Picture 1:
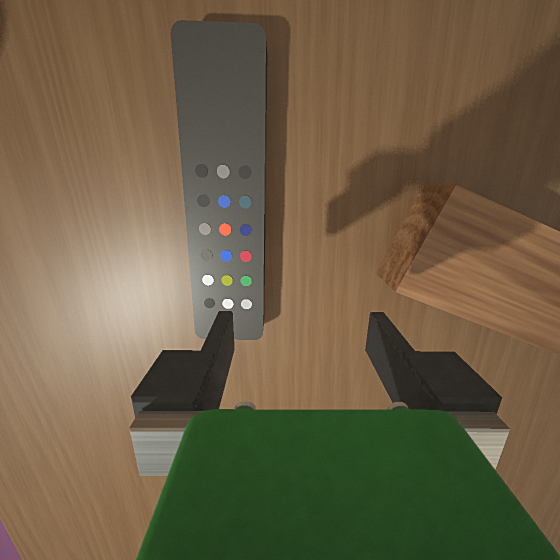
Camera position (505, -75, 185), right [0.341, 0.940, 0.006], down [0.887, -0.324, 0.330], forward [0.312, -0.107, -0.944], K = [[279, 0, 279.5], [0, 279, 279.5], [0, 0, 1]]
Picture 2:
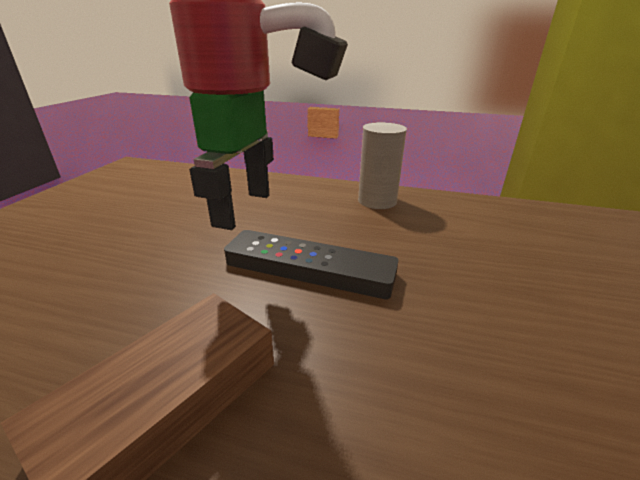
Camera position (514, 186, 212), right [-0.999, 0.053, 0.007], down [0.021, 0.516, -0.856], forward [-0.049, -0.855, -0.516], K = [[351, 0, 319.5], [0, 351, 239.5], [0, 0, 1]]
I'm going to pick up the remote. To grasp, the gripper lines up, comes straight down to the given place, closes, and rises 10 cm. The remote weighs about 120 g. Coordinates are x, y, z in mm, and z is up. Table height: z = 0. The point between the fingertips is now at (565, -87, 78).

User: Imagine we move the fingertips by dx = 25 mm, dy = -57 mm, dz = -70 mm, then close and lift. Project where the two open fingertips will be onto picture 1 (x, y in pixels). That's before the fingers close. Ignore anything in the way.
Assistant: (189, 334) and (269, 335)

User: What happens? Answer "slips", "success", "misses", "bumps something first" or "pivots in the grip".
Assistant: success

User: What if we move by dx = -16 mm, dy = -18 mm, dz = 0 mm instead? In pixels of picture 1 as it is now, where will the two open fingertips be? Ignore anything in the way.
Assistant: (179, 311) and (314, 312)

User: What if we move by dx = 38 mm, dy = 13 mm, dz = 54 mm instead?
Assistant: (298, 521) and (497, 521)

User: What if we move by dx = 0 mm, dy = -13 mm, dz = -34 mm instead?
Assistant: (221, 305) and (325, 306)

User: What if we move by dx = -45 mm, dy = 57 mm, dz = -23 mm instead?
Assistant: (322, 177) and (452, 178)
